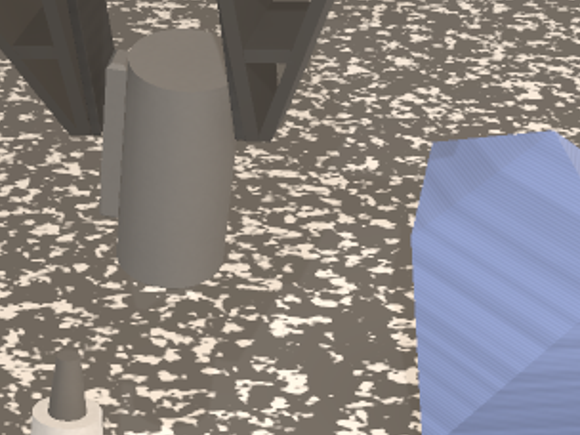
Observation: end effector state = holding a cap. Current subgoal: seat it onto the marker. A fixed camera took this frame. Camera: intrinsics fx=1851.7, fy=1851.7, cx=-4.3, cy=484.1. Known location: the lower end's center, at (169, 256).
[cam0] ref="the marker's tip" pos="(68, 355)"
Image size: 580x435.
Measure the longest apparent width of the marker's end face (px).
24
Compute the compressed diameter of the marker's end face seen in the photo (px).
11
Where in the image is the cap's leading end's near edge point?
(169, 290)
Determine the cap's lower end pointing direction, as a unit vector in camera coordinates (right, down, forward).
[0.00, 0.71, 0.71]
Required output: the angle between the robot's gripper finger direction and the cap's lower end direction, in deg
12
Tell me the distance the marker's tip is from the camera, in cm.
25.4 cm
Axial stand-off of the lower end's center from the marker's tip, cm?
1.8 cm
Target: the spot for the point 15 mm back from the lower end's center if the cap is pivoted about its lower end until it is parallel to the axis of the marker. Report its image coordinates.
(175, 145)
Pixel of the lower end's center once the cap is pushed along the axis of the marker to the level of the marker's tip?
(163, 379)
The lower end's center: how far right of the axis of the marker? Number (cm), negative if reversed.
+1.3
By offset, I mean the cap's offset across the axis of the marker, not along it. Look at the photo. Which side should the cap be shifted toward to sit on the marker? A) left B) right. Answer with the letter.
A
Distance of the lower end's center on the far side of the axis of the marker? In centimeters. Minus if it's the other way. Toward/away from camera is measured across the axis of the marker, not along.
-0.6
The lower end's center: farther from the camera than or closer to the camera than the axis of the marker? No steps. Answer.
closer
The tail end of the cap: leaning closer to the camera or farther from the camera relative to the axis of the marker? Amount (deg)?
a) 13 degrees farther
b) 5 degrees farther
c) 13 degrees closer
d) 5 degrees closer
c
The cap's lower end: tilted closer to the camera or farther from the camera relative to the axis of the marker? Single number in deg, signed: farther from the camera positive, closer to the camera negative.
+13
